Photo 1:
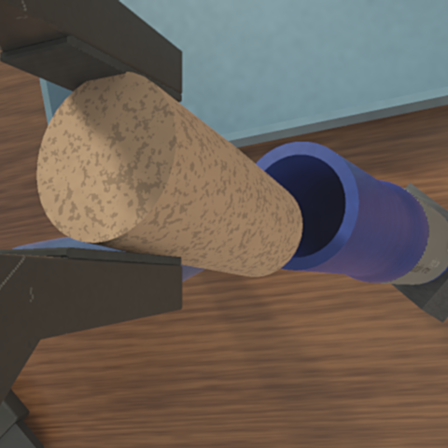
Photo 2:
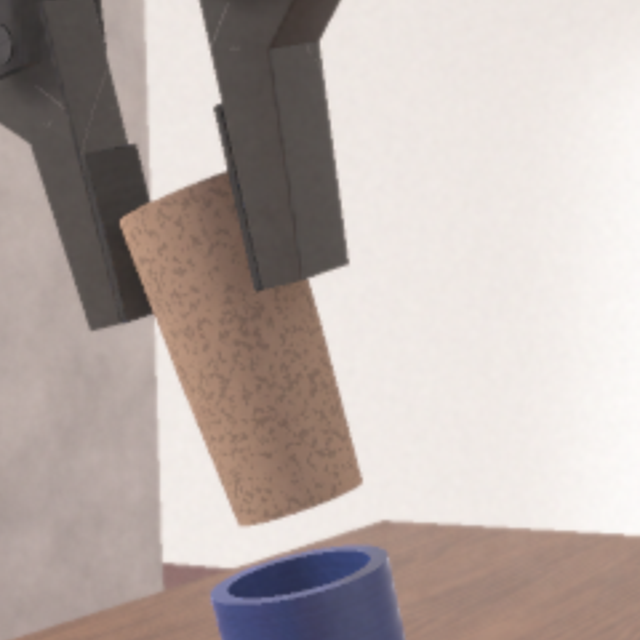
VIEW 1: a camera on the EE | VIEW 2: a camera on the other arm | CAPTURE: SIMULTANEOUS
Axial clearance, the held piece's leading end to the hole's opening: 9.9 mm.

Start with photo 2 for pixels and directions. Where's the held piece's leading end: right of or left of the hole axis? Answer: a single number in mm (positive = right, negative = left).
2.2
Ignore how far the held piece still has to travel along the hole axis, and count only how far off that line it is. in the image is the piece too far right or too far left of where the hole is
too far right
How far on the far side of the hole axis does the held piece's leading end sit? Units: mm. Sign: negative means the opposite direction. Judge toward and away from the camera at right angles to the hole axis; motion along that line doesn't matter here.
-5.3
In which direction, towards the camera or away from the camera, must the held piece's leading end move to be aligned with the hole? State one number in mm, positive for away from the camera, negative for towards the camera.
5.3
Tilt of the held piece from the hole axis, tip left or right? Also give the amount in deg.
6° right
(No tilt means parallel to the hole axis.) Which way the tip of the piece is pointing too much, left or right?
It points too much to the right.
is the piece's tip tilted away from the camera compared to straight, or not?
no
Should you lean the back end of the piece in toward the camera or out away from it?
toward
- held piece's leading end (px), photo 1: (257, 229)
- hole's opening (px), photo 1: (295, 206)
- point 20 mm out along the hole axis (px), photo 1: (245, 189)
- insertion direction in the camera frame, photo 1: [0.44, 0.01, 0.90]
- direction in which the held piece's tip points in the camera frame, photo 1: [0.44, 0.13, 0.89]
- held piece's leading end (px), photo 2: (300, 503)
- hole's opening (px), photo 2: (297, 573)
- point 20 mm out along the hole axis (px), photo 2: (263, 422)
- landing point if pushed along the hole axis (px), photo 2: (317, 579)
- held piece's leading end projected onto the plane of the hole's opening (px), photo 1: (281, 234)
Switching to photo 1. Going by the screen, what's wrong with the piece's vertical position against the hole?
It's low
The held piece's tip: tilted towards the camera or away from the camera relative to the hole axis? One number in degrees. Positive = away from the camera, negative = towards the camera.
-2
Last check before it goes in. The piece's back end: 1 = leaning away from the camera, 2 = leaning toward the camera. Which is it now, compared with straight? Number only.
1
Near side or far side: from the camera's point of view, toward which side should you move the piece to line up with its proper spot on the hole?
Near side
